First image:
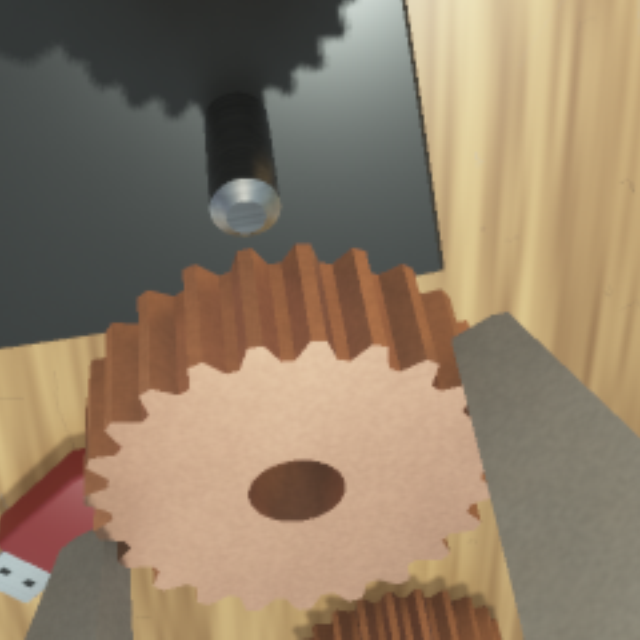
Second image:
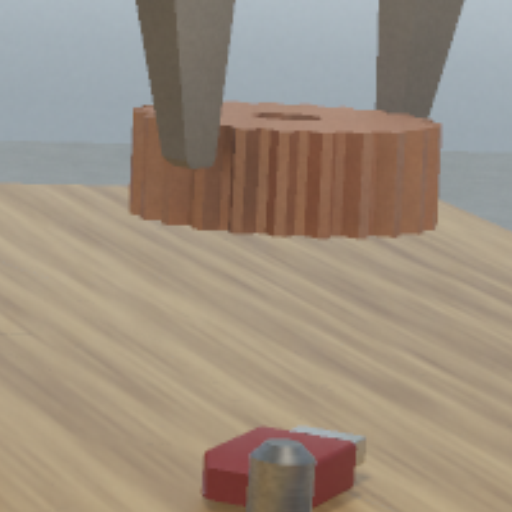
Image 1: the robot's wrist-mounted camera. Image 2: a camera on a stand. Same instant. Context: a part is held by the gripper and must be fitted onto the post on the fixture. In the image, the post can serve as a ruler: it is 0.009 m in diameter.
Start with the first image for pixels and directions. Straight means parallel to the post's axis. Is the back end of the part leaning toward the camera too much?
No
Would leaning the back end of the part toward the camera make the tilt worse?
No
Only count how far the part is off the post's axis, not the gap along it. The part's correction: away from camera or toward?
Toward the camera.
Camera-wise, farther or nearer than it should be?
Farther
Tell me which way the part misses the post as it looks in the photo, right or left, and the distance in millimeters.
Right, 2.0 millimeters
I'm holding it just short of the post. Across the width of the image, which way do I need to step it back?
To the left.
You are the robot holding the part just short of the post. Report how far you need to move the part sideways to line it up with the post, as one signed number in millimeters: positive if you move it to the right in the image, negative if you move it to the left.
-2.0 mm
